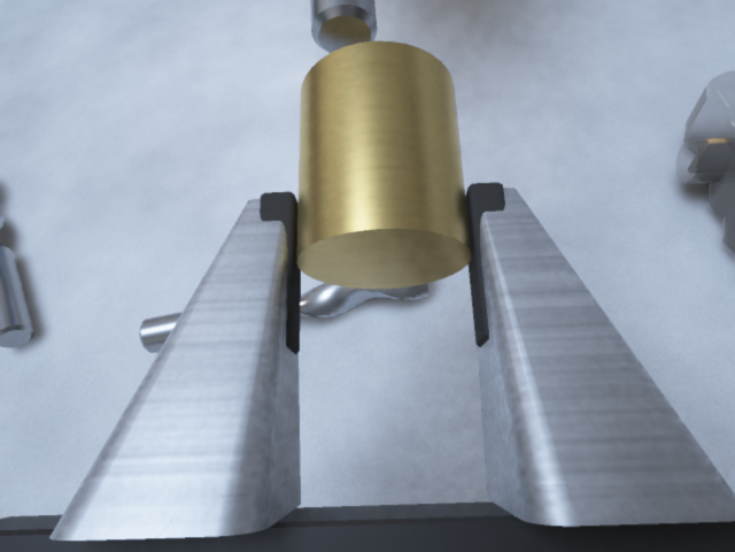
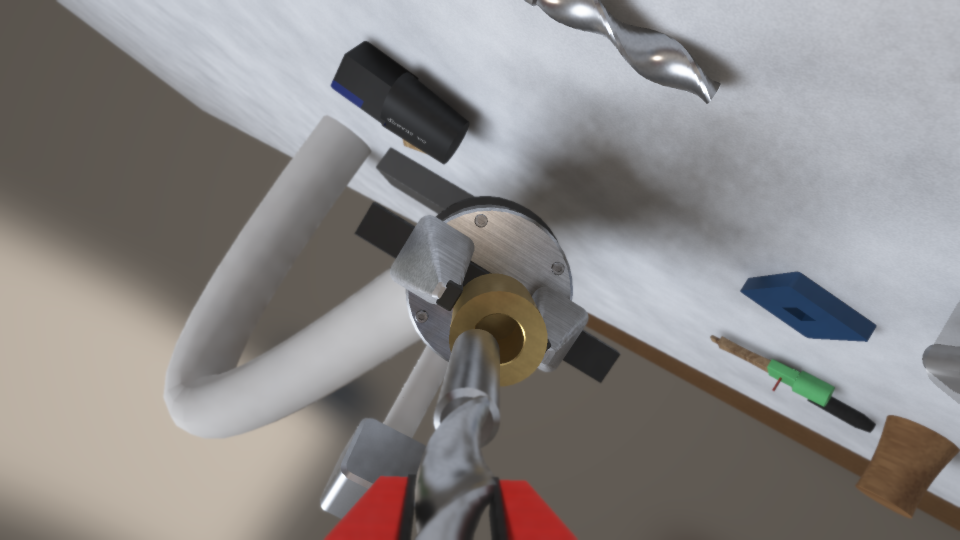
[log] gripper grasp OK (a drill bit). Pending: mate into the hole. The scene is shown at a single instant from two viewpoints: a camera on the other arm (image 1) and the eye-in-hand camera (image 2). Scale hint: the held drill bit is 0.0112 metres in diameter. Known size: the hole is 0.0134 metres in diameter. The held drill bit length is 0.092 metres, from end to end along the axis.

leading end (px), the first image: x=344, y=36
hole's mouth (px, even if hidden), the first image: x=377, y=99
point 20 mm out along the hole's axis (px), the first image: x=373, y=7
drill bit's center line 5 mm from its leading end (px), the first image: x=343, y=13
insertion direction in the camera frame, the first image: [0.03, 0.95, -0.32]
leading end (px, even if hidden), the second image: x=476, y=350
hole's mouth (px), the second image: x=498, y=339
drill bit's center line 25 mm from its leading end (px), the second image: x=471, y=387
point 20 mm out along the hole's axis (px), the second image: x=502, y=364
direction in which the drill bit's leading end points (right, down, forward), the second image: [0.04, -0.15, 0.99]
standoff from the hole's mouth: 11.0 mm
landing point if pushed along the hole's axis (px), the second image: x=476, y=338
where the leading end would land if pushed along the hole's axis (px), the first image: x=345, y=90
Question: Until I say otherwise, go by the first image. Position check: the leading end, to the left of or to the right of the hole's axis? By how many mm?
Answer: 5.2 mm left
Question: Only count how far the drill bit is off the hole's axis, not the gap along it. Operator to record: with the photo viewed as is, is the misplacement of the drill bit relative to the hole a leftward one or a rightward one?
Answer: Leftward
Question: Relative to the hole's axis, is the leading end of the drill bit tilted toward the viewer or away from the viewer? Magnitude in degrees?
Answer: 1° away
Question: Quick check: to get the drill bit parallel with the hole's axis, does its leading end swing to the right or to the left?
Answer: left
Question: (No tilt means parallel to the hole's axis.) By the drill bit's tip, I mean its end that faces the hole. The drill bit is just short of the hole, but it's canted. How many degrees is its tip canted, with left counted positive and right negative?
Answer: -2°
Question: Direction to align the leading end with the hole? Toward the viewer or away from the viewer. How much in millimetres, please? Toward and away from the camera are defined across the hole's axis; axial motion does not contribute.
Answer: 2.5 mm away
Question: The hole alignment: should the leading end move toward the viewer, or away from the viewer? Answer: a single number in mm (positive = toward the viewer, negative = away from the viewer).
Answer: -2.5
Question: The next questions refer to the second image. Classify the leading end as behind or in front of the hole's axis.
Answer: in front
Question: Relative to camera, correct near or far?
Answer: Far
